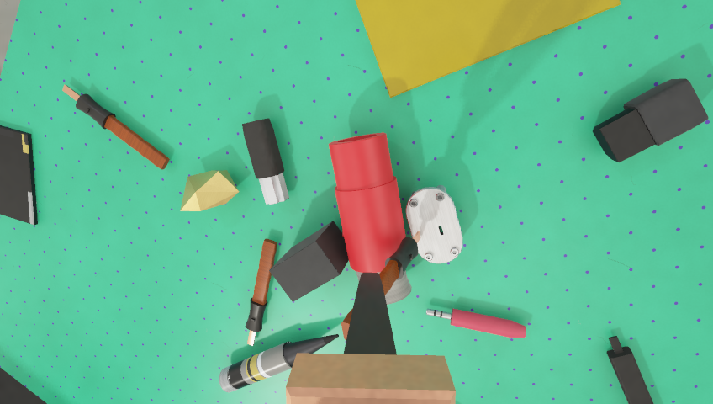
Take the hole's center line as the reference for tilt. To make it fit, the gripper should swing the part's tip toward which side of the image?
Left

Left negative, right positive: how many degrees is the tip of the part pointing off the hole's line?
14°

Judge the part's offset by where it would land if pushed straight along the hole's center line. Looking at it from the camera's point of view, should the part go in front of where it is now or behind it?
front

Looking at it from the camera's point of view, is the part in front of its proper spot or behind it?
behind

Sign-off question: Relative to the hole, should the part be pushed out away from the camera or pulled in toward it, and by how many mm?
In toward the camera, 3.3 mm

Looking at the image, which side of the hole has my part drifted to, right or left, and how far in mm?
Left, 10.1 mm

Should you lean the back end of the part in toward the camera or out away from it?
toward

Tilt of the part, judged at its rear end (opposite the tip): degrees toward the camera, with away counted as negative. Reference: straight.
-8°

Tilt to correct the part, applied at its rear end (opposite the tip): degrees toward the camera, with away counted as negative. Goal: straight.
8°
